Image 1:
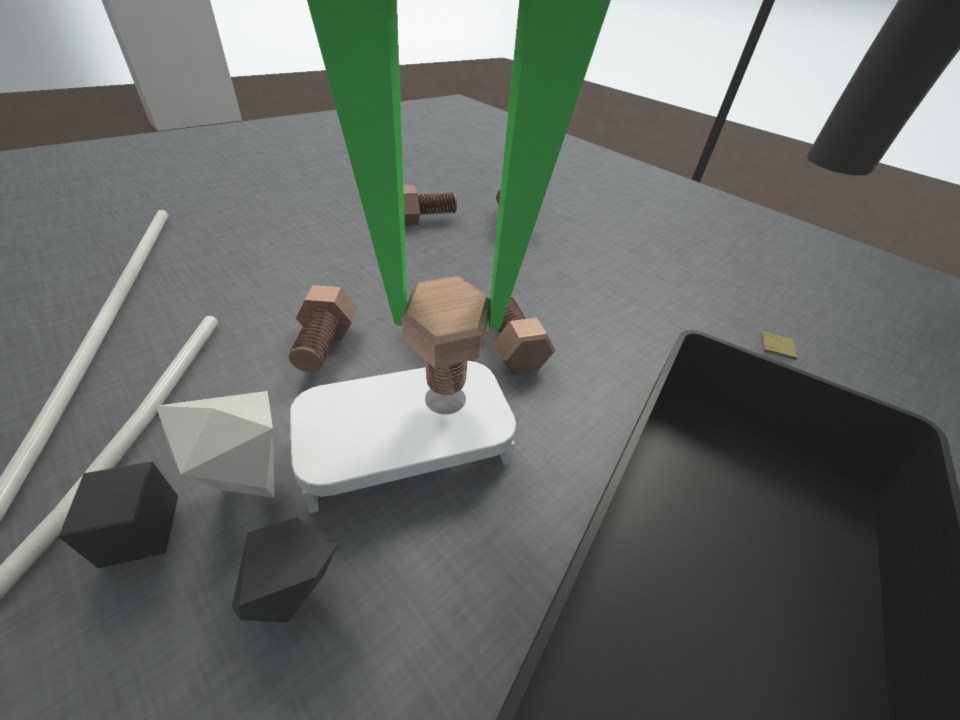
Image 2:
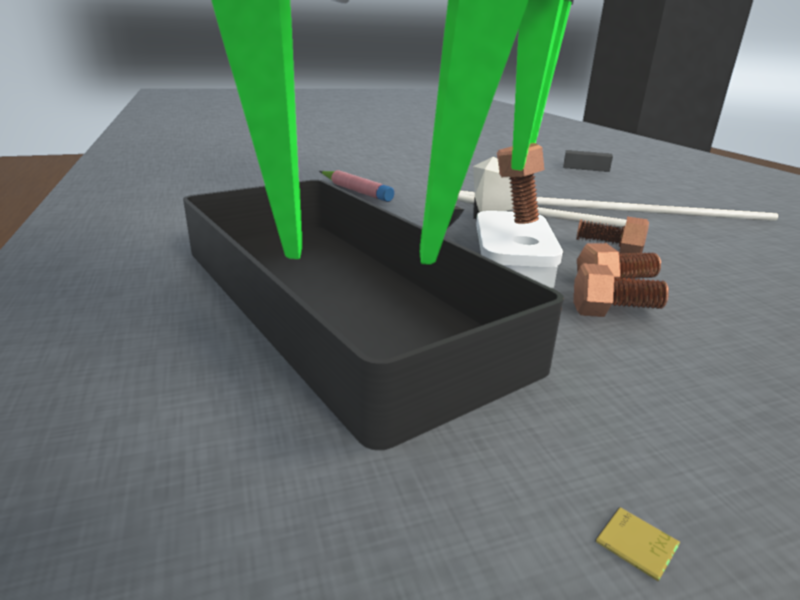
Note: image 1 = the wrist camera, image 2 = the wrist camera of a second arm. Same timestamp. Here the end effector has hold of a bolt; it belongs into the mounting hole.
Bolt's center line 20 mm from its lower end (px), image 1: (446, 350)
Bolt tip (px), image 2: (526, 221)
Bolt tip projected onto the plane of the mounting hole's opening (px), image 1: (445, 400)
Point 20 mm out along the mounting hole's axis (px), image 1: (446, 363)

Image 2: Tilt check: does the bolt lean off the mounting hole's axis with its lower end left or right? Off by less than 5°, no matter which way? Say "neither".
Right

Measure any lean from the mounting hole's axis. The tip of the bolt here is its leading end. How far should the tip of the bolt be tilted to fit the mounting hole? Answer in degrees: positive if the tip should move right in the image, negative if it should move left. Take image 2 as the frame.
-14°

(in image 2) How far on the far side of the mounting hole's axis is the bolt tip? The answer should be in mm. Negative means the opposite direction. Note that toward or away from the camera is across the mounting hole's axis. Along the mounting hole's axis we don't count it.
0.1
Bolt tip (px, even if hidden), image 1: (446, 378)
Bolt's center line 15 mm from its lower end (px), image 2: (524, 197)
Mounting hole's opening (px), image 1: (445, 398)
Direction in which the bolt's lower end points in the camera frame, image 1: [-0.07, 0.54, 0.84]
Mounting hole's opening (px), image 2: (525, 240)

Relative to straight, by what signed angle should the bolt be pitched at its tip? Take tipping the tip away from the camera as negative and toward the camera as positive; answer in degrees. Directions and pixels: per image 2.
-2°

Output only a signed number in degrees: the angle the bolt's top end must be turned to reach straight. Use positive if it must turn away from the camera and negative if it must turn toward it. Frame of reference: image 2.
-2
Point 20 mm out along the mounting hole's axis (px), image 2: (530, 209)
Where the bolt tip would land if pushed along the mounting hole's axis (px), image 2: (523, 240)
